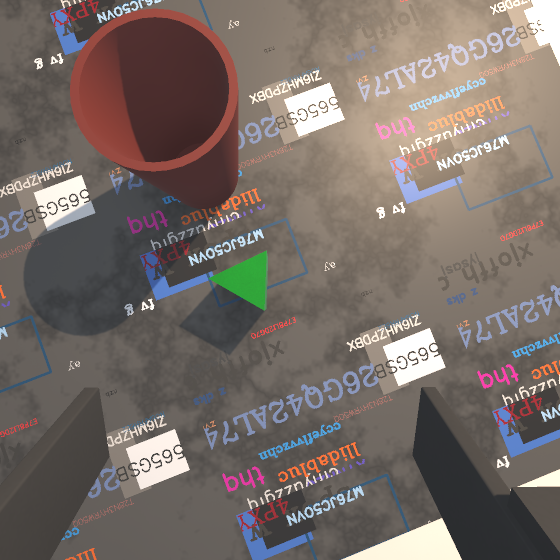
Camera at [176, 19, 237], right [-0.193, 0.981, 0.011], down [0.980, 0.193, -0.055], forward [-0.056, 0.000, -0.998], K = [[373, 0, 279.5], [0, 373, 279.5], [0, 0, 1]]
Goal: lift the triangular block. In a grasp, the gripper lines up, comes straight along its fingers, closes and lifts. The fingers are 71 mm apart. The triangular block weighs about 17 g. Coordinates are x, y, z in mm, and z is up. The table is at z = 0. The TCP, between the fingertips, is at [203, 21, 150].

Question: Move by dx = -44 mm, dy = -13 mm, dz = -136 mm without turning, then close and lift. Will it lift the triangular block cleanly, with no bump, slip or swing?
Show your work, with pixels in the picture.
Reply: Open fingertips: [204, 270] and [322, 270]
Their height above the table: 14 mm
Way in: clear.
The fingers overlap it by 29 mm from their tips.
Width at the pads: 30 mm
Once gripped, the pads press on it head-on.
Weight: about 17 g
Center of mass: [249, 281]
The pads can hold that.
Answer: Yes

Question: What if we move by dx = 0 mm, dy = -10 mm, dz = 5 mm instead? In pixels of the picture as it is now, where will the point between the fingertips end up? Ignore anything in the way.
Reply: [216, 420]

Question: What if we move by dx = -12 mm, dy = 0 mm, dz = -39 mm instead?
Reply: [273, 346]

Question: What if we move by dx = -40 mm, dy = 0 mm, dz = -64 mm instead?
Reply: [286, 270]

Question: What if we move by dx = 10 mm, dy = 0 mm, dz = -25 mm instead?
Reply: [257, 428]

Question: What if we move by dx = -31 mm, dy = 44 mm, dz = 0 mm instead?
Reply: [471, 324]

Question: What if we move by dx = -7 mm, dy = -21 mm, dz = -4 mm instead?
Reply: [184, 369]

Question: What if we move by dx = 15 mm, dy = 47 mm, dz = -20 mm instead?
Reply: [417, 484]

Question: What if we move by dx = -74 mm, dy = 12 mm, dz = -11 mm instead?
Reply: [360, 141]
